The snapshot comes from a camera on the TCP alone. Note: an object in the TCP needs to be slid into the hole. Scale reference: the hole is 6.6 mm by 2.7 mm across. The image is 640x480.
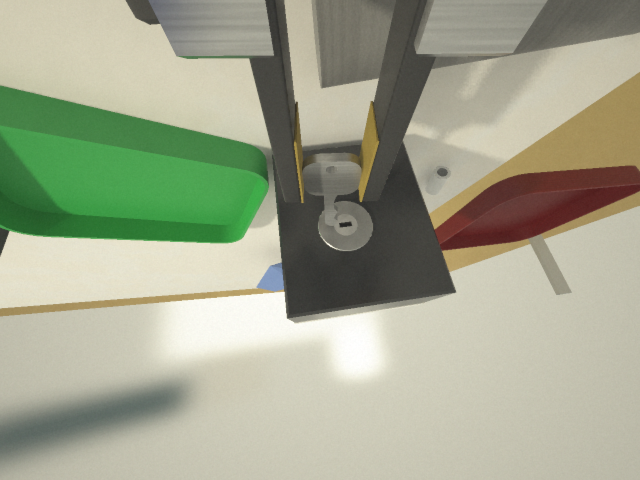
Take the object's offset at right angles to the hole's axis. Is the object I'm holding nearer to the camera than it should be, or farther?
It's nearer than it should be.
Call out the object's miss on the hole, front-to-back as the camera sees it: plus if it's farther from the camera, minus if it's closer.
-1.7 mm
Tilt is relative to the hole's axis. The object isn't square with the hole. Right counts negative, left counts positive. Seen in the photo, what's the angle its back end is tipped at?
3°
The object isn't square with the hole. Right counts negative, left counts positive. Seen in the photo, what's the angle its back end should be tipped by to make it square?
-3°
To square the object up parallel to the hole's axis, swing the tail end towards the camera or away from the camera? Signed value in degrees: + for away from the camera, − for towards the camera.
1
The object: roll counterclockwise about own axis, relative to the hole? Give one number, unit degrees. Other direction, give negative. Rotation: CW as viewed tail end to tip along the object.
-7
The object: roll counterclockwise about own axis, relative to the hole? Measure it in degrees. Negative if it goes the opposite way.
-7
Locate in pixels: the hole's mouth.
(345,224)
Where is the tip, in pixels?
(331,223)
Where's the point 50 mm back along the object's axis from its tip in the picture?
(331,159)
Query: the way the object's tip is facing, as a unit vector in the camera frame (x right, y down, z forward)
[0.04, 0.37, 0.93]
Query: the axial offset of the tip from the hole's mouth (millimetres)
1.7 mm
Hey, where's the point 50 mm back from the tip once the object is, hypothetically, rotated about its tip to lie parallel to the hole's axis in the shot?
(338,158)
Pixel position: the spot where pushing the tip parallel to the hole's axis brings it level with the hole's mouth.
(331,225)
